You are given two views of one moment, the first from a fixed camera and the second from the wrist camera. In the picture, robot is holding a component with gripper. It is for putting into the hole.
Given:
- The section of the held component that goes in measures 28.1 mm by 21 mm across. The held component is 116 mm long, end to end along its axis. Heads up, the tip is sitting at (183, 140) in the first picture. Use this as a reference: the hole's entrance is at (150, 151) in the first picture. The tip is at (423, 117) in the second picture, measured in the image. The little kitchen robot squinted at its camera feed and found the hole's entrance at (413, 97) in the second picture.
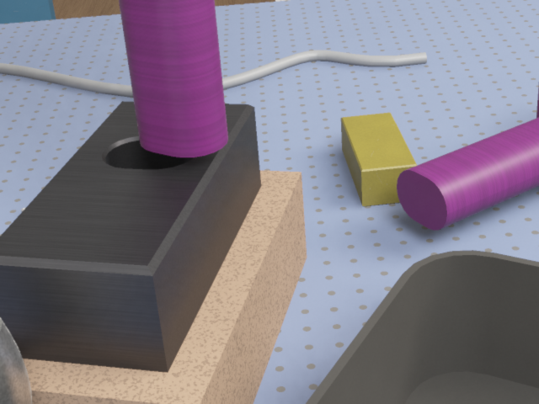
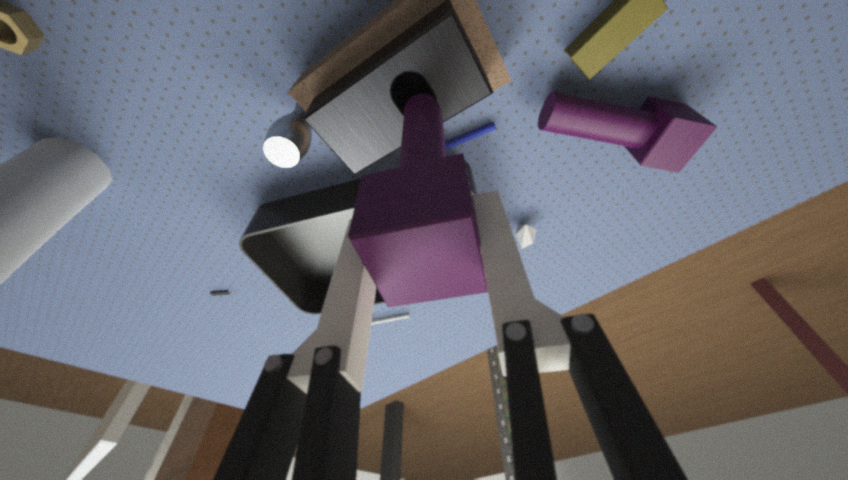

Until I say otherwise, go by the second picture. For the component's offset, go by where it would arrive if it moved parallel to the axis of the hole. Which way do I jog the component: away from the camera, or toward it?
toward
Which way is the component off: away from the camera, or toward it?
away
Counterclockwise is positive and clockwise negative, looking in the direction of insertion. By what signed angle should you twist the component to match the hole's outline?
+18°
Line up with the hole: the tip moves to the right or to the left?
Left
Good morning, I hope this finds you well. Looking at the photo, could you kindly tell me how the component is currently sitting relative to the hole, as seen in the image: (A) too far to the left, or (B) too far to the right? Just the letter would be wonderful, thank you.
B
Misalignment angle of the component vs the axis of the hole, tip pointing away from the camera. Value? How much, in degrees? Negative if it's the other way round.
0
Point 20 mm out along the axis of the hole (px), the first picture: (141, 91)
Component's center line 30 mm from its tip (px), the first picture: (172, 45)
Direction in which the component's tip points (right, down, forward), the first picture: [0.08, 0.87, 0.48]
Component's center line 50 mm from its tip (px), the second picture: (424, 163)
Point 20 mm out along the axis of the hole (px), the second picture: (412, 112)
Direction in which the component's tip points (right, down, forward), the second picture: [0.00, -0.68, 0.73]
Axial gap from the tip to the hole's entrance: 4.6 mm
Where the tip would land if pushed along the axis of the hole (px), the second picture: (423, 114)
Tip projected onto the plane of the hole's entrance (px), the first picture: (185, 153)
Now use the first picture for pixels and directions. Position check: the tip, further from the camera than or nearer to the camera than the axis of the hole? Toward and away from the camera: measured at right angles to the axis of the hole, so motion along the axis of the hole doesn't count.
Nearer
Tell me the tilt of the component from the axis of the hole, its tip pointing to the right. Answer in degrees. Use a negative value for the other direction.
0
